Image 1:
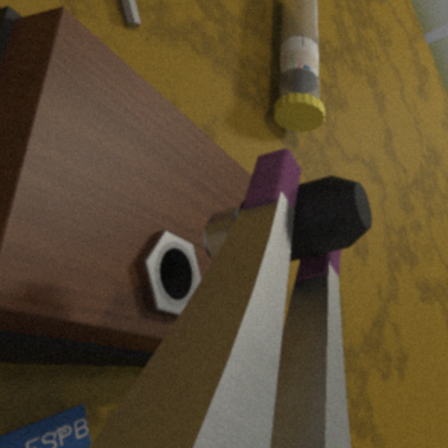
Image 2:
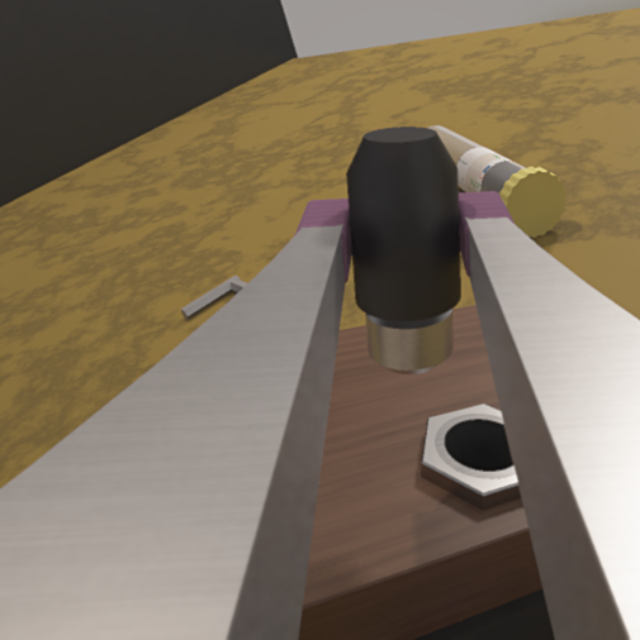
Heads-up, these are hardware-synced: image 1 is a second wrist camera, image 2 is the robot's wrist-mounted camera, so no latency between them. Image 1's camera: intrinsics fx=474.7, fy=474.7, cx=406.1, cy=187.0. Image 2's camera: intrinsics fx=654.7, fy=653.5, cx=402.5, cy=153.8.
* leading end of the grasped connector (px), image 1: [216, 242]
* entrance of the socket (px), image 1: [176, 273]
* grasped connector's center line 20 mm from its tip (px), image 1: [276, 227]
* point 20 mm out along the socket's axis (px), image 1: [231, 263]
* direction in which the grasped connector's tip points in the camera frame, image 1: [-0.96, 0.24, 0.17]
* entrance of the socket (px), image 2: [483, 443]
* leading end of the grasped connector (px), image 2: [411, 357]
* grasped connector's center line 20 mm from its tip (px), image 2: [406, 267]
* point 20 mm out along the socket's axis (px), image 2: [488, 364]
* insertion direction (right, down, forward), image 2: [-0.02, 0.97, 0.24]
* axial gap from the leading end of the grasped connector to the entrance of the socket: 25.4 mm
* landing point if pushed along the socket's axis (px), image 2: [408, 463]
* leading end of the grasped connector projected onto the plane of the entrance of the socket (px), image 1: [139, 257]
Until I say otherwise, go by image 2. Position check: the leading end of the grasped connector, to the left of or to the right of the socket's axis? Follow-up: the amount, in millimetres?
16.3 mm left
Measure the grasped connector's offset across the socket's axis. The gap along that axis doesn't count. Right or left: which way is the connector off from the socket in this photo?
It's off to the left.
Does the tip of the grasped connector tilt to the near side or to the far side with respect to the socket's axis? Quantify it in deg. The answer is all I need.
1° to the far side
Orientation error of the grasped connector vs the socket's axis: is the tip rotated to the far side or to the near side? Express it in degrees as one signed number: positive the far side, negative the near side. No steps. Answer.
1
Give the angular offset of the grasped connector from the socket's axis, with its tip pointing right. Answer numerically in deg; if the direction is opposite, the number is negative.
4
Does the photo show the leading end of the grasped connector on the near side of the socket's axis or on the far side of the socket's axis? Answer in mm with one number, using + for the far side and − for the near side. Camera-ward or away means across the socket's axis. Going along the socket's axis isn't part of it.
-8.3
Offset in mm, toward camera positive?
8.3 mm
